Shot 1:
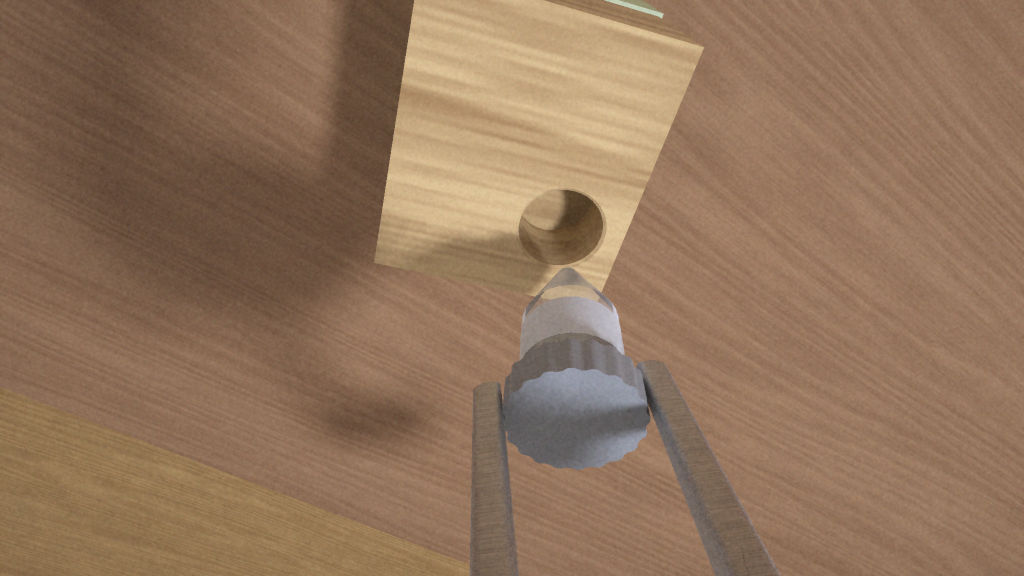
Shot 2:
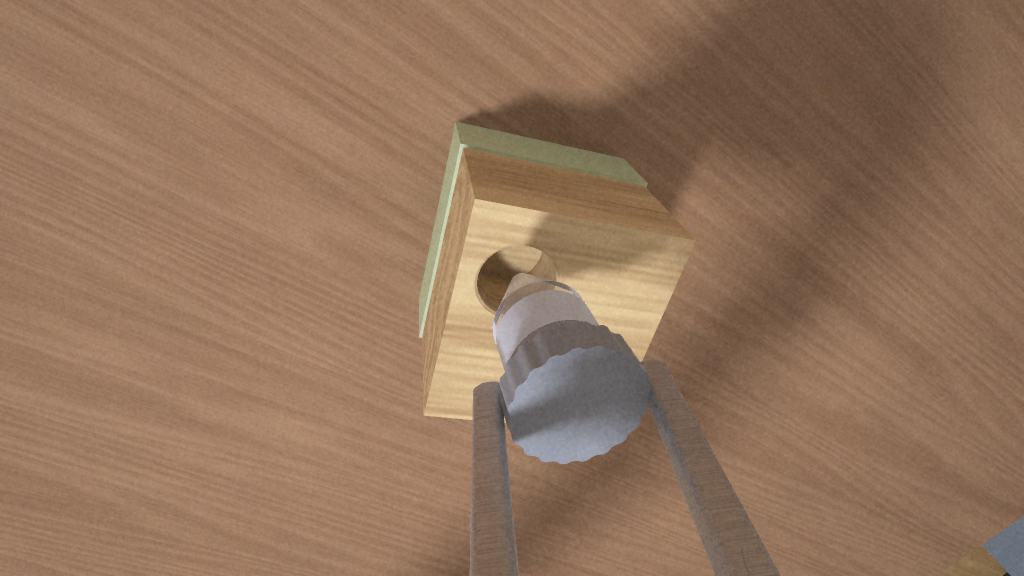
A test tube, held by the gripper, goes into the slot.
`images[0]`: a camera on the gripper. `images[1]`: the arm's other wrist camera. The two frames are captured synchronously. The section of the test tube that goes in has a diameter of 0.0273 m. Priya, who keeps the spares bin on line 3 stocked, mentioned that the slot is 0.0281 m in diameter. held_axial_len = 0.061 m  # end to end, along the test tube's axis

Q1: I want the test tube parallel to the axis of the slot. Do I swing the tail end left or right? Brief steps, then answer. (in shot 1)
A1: Tip at (567, 276)
50 mm back along its center line: (573, 389)
If it were straight, that would be at (587, 385)
The difference has a component of 14.8 px left
At about 4.09 px/mm, that's 14.8 / 4.09 = 3.6 mm
Its tail end leans asin(3.6 / 50) = 4° that way, so its tip points right
=> Right

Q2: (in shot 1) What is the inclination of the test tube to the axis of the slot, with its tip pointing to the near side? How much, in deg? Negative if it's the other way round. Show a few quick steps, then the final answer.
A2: If it were straight, the test tube would be seen about 33° from end-on
It's seen about 34° from end-on
Its tail end leans 34 - 33 = 1° to the far side, so its tip points to the near side
=> 1

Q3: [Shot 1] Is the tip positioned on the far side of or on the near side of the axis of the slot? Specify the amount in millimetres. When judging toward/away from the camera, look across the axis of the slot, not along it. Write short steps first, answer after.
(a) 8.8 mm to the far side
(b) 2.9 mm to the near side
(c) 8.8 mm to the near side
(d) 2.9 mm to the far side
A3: Shot 1: tip at (567, 276), slot at (561, 230)
Shot 2: tip at (521, 282), slot at (517, 283)
Let g be the gap along the axis, d the offset away from shot 1's camera, and s the offset to the right in shot 1
s ≈ -0.7 mm
In shot 1 it looks 14.6 mm out along the axis: 0.47 g + 0.88 d = 14.6
In shot 2 it looks 0.2 mm out along the axis: 0.52 g - 0.85 d - 0.04 s = 0.2
Solving: g = 14.7 mm, d = 8.8 mm
=> a

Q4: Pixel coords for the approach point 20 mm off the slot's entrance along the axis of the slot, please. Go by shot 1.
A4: (567, 261)

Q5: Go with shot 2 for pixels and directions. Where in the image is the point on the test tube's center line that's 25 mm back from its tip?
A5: (540, 324)

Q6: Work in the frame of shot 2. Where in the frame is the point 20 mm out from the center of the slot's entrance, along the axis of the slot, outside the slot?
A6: (527, 314)

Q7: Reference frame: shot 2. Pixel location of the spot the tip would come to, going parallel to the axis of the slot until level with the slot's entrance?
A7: (514, 261)

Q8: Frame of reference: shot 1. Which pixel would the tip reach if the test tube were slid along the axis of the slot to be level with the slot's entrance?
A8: (563, 253)
